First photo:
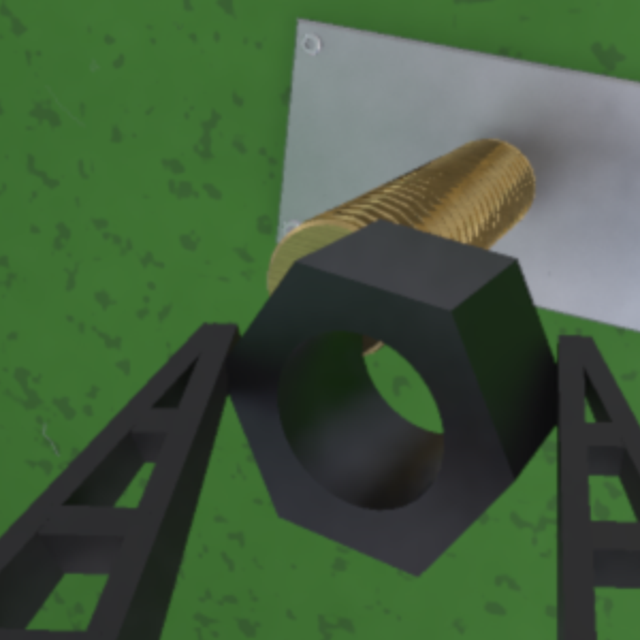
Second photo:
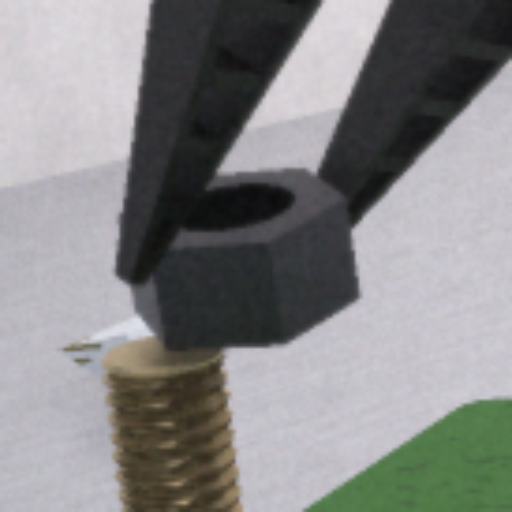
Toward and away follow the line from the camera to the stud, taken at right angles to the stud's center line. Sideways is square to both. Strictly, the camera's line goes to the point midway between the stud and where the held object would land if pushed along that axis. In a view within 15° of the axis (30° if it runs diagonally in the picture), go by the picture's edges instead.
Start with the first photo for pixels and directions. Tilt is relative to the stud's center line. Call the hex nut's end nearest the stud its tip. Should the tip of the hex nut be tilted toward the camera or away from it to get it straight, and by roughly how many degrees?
Away from the camera, 8°
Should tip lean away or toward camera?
away
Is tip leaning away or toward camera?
toward
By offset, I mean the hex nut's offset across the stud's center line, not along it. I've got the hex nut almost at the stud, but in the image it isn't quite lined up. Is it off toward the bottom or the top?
bottom
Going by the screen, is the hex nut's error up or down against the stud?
The error is down on the screen.
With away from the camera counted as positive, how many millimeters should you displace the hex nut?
8.7 mm
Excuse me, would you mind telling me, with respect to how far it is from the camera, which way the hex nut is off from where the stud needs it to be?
Too near the camera
